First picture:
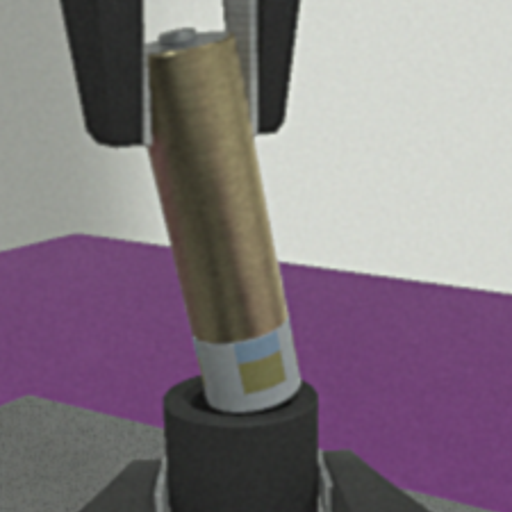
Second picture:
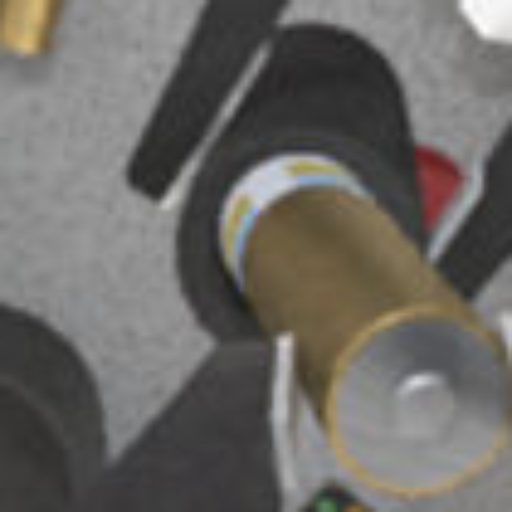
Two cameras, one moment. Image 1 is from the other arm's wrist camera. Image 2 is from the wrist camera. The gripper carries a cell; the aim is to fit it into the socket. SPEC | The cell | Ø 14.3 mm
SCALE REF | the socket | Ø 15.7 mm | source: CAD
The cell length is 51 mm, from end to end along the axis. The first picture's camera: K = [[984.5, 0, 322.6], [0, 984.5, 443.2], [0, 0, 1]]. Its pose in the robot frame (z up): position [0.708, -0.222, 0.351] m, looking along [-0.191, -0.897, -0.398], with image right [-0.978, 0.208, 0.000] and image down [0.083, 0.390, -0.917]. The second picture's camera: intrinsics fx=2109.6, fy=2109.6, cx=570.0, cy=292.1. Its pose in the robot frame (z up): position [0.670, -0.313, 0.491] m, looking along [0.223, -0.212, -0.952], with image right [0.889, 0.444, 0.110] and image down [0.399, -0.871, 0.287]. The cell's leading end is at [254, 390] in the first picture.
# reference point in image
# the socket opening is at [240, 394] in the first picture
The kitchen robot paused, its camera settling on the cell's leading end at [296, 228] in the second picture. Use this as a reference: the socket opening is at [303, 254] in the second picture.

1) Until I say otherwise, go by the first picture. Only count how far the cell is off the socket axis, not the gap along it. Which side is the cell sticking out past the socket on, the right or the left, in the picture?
right

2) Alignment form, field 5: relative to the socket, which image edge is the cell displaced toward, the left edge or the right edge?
Right edge

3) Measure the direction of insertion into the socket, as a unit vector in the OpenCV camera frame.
[0.00, 0.92, 0.40]

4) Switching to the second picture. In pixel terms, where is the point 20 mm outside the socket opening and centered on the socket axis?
[299, 318]

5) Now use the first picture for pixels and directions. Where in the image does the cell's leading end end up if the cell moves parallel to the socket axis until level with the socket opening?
[254, 399]

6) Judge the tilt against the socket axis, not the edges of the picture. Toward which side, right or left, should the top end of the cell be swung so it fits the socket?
right

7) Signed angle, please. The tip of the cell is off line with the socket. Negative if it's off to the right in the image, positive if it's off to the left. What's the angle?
-10°

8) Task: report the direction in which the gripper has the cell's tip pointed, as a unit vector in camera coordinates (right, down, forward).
[0.16, 0.85, 0.50]

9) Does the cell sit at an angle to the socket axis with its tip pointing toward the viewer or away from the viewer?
away

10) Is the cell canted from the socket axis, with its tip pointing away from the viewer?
yes

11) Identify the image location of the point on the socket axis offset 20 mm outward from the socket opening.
[236, 266]

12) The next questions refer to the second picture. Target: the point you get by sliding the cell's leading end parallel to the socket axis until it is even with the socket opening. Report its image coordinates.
[297, 224]

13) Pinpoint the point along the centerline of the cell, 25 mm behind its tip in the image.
[351, 305]

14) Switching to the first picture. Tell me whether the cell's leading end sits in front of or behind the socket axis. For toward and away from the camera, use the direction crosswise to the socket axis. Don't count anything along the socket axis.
in front

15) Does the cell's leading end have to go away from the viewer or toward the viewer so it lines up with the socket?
away
